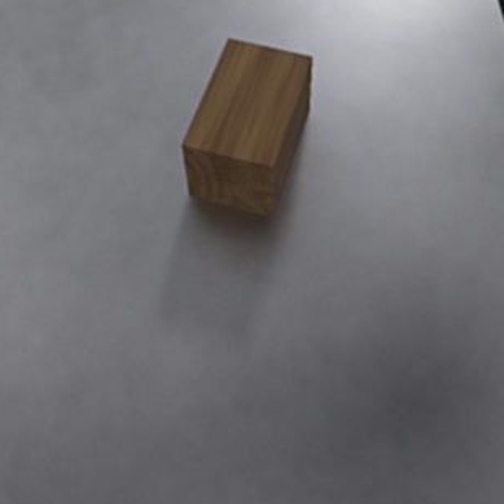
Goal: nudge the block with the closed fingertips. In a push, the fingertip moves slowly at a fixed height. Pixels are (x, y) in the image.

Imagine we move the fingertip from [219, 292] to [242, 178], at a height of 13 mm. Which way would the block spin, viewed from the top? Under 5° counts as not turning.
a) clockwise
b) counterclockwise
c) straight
c
